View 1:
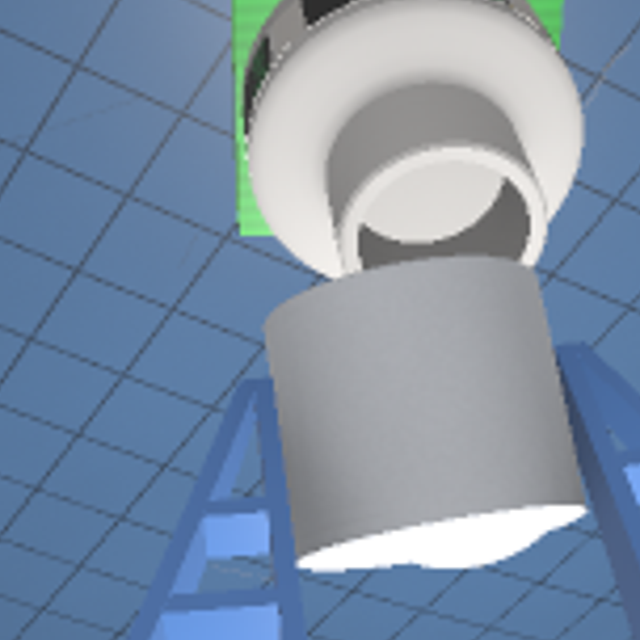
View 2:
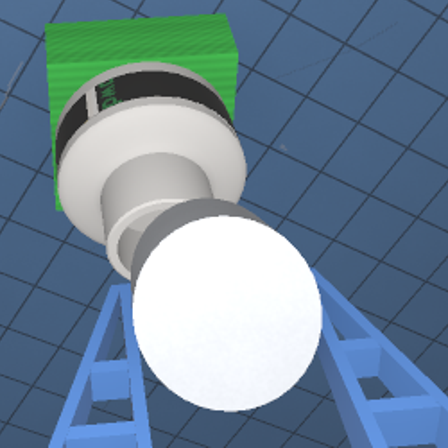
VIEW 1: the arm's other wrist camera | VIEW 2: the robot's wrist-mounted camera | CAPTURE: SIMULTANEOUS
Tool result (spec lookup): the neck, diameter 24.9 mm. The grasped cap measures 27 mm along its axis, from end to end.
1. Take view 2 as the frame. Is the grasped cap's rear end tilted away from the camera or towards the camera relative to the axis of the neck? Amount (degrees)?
towards, 36.1°
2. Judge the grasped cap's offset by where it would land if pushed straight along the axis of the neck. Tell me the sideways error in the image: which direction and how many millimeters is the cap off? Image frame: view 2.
Right, 6.8 mm
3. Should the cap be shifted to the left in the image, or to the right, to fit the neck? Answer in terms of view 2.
It should be shifted to the left.
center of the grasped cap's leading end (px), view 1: (400, 305)
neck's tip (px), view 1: (444, 236)
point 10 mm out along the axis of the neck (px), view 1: (460, 285)
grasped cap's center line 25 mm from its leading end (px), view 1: (440, 527)
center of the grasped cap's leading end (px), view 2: (208, 277)
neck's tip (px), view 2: (166, 245)
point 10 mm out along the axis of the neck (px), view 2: (174, 283)
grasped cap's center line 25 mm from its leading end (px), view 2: (225, 309)
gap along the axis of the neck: 10.6 mm
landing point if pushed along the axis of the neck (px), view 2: (197, 237)
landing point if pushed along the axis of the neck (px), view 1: (388, 252)
